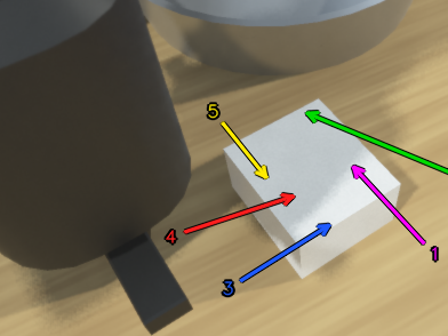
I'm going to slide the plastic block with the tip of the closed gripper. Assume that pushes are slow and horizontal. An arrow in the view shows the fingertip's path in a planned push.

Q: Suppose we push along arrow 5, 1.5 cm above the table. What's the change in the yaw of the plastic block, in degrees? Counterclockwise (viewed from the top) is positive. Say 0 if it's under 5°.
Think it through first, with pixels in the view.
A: The push goes from (223, 123) to (265, 176).
In the view, it goes mostly down.
The center of mass is at (310, 185). Projected to the push's height, it's at (310, 179).
The push's line passes left of the center of mass.
Pushing down, left of the center of mass, turns it counterclockwise.
Answer: 17
